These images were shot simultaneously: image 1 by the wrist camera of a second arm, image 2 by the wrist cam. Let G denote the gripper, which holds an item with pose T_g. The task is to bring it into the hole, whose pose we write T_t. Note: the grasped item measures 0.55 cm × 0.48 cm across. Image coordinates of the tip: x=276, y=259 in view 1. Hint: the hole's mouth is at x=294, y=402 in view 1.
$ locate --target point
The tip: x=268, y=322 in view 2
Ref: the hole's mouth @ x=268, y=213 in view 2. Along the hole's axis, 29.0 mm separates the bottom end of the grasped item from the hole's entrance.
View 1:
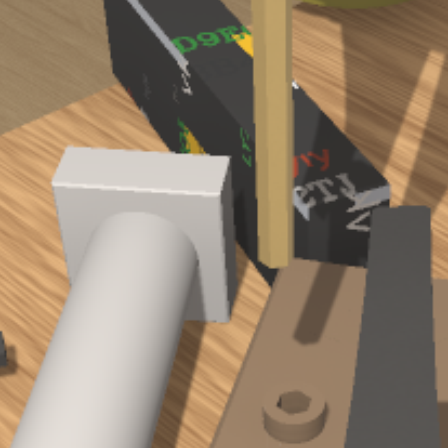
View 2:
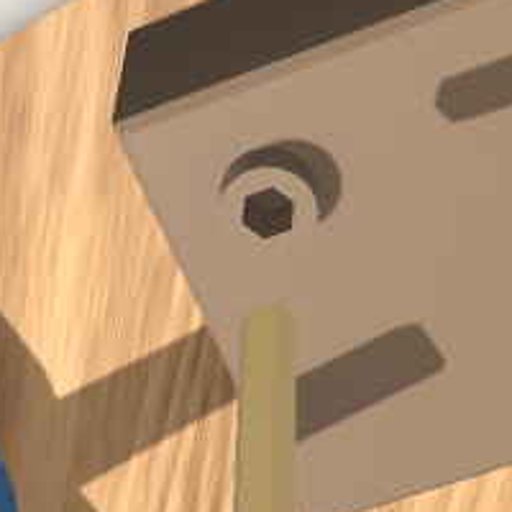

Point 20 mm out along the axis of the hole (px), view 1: x=292, y=313
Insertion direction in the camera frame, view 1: [-0.04, 0.71, 0.70]
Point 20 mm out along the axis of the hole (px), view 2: x=263, y=306
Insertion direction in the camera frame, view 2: [0.04, -0.64, 0.77]
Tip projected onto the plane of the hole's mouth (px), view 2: x=275, y=184
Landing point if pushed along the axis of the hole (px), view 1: x=280, y=392

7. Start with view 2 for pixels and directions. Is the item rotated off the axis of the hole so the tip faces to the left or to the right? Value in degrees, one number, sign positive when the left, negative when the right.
1

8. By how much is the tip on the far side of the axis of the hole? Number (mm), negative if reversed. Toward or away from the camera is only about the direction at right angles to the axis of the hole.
-3.5

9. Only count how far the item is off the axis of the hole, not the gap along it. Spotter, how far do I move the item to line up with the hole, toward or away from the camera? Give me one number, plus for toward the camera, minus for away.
-3.5 mm

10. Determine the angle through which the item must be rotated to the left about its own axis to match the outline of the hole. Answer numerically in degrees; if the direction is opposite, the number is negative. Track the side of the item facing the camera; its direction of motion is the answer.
5

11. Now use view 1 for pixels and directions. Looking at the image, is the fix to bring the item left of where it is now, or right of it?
The fix is to bring it right.

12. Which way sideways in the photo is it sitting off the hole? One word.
left

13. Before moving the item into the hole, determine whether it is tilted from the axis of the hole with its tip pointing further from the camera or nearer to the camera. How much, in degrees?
Nearer, 1 deg
